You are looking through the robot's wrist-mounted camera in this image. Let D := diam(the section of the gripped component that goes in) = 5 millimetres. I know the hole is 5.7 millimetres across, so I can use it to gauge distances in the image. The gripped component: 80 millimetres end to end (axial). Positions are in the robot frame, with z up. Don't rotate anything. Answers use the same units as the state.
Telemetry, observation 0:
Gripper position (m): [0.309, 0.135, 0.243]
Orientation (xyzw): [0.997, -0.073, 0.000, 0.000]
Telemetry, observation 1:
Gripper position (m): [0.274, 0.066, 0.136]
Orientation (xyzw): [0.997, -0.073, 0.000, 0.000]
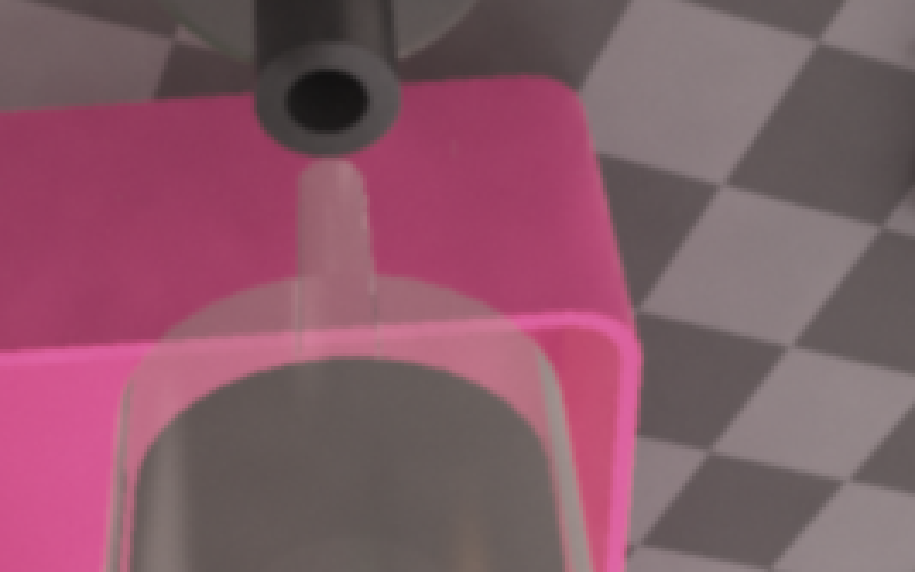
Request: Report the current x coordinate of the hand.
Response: 0.274 m

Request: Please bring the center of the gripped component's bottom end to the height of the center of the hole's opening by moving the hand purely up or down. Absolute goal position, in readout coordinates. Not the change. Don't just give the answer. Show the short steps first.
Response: Now at [0.274, 0.066, 0.136]
Move by [0.000, 0.000, -0.008]
x: 0.274 + 0.000 = 0.274
y: 0.066 + 0.000 = 0.066
z: 0.136 - 0.008 = 0.128
So: [0.274, 0.066, 0.128]
